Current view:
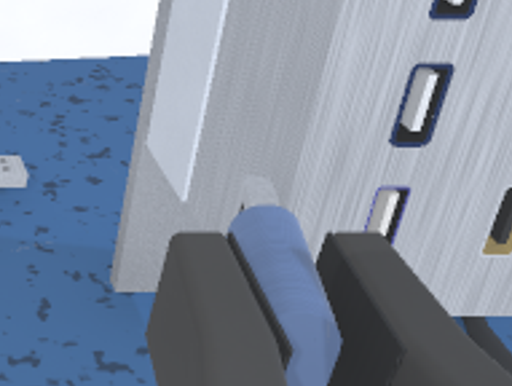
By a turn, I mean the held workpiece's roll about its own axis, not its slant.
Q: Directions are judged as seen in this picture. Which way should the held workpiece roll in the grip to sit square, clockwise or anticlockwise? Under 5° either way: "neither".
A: neither
